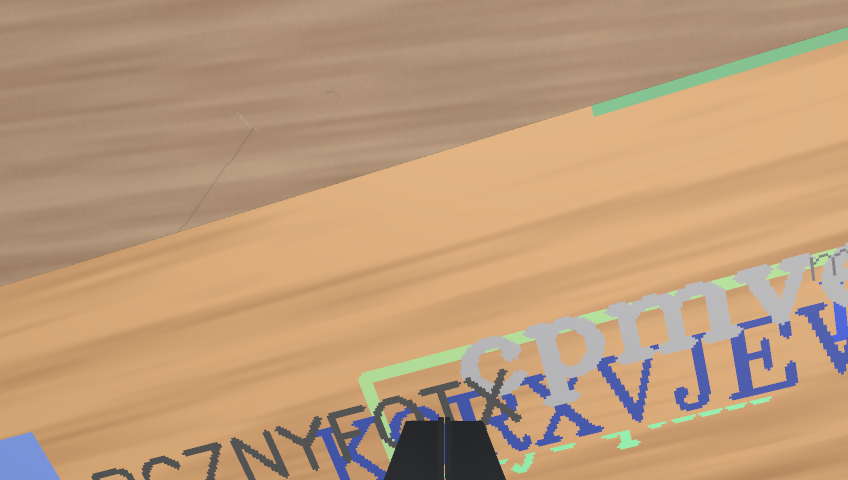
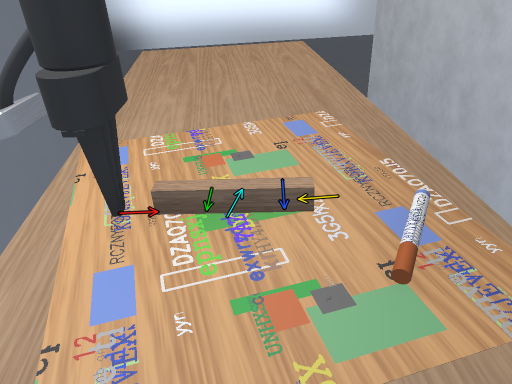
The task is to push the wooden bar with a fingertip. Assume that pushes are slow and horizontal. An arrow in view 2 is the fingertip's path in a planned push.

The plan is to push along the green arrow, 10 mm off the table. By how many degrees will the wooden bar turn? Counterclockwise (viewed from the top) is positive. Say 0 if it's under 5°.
26
